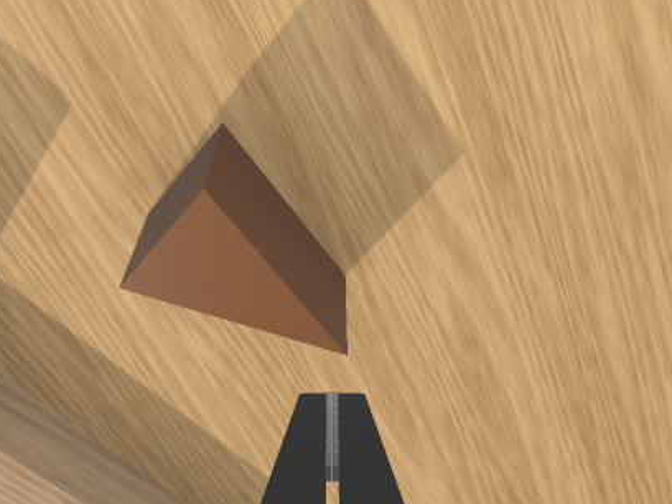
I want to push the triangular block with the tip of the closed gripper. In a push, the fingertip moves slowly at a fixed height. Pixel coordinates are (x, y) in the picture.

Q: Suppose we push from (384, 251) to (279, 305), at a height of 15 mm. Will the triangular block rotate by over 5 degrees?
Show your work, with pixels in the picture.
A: In the picture, it goes mostly left.
The center of mass is at (234, 241).
The push's line passes below the center of mass.
Pushing left, below the center of mass, turns it clockwise.
Answer: Yes.
